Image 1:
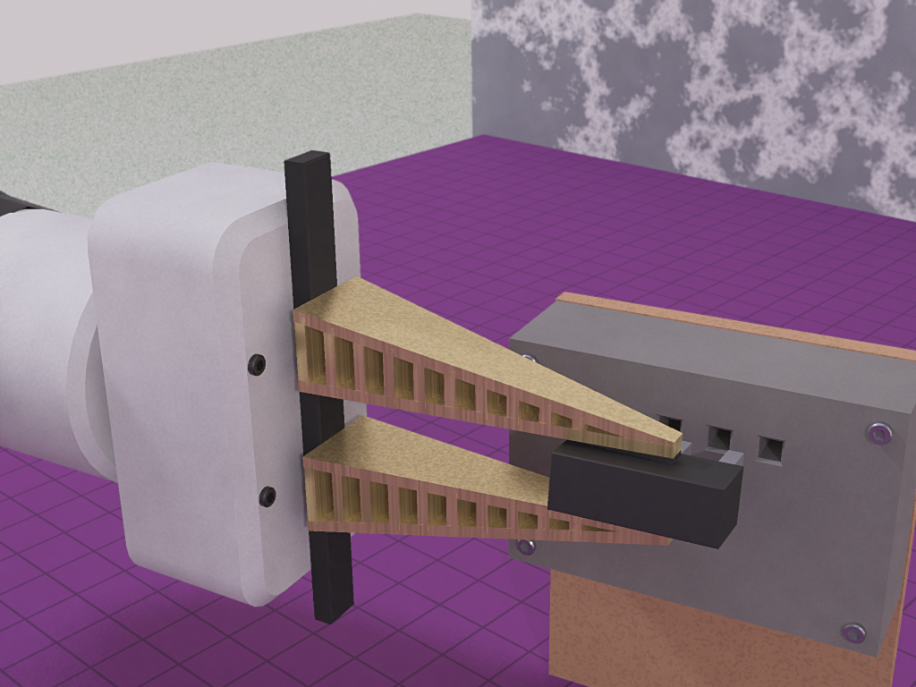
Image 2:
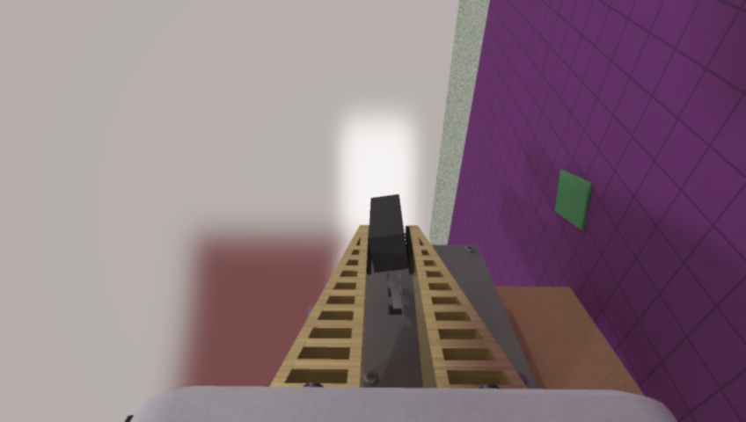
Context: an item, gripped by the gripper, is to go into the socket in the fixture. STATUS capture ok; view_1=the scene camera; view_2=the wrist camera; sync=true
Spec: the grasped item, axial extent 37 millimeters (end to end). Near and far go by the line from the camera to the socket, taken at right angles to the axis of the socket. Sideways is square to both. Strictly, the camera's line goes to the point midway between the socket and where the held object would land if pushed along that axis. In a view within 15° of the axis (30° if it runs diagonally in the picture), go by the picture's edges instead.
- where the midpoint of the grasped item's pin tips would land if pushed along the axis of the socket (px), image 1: (693, 436)
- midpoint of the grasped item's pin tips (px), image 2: (396, 287)
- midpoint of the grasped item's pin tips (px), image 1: (683, 448)
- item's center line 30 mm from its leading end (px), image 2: (387, 228)
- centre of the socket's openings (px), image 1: (718, 440)
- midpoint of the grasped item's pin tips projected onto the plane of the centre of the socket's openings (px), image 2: (396, 300)
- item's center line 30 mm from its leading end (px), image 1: (642, 489)
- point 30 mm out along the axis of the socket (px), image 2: (396, 235)
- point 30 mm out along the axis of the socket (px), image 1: (675, 497)
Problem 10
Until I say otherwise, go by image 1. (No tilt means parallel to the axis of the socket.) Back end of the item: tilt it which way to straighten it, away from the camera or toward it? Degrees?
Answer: Away from the camera, 8.3°
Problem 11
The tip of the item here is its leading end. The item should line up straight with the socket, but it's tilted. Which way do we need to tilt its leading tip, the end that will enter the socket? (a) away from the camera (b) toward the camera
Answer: b
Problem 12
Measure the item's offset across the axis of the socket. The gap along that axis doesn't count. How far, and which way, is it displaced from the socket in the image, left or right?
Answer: 5.0 mm left
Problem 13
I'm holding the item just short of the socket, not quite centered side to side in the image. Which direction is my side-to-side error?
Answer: Leftward.
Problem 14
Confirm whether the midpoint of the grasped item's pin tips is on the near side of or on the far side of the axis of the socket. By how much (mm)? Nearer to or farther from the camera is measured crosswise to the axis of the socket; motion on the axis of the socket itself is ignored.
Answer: far side, 3.2 mm
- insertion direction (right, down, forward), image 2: [0.00, 0.89, 0.46]
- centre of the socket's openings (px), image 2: (394, 291)
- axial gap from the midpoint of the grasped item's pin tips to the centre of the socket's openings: 6.9 mm
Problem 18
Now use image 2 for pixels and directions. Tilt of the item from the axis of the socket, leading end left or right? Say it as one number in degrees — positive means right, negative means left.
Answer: 8.6
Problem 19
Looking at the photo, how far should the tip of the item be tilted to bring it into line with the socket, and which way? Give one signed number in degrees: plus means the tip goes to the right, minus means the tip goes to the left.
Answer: -8.6°
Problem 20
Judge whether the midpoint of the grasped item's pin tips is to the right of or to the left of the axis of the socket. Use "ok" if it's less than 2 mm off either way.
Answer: ok
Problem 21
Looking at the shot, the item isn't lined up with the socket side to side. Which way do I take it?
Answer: Left
